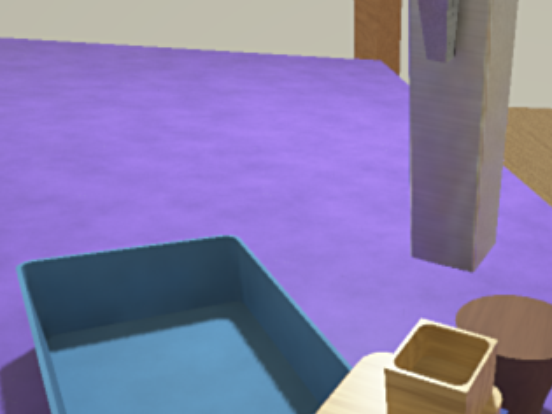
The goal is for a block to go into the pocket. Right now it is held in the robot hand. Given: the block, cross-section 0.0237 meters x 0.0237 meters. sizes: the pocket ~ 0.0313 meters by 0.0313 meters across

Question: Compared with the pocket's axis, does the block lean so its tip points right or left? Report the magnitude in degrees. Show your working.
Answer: Tip at (453, 250)
50 mm back along its center line: (460, 99)
If it were straight, that would be at (458, 100)
The difference has a component of 1.7 px right
At about 3.38 px/mm, that's 1.7 / 3.38 = 0.5 mm
Its rear end leans asin(0.5 / 50) = 1° that way, so its tip points left
Final answer: left, 1°
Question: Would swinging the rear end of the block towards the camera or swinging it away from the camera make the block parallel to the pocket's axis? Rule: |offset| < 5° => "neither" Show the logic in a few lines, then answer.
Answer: If it were straight, the block would be seen about 60° from end-on
It's seen about 61° from end-on
Its rear end leans 61 - 60 = 1° away from the camera, so its tip points towards the camera
Final answer: neither
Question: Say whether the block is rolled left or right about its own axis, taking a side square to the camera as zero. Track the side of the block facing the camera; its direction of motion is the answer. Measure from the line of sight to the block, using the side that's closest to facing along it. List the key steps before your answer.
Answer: Across its tip, its midline runs from (424, 242) to (484, 257)
Square to the camera, that would run from (421, 248) to (486, 252)
So it's rolled about 21° left
Final answer: left
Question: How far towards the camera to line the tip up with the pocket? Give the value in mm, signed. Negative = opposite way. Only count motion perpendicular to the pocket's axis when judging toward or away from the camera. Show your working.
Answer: Tip at (453, 250), pocket at (442, 353)
Gap along the axis ≈ 43.2 mm
Pushed straight in, it lands at (450, 346)
Its miss has a component of 7.0 px away from the camera
Scale that way ≈ 1.61 px/mm
Offset = 7.0 / 1.61 = 4.3 mm
Final answer: 4.3
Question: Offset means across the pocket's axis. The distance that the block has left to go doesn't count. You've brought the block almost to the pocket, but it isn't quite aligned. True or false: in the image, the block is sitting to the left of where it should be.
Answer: False
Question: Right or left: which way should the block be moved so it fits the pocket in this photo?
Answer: left
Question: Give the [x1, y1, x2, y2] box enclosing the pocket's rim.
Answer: [388, 321, 493, 389]
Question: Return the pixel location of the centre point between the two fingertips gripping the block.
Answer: (462, 44)
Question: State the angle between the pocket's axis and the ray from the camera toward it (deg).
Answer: 50°
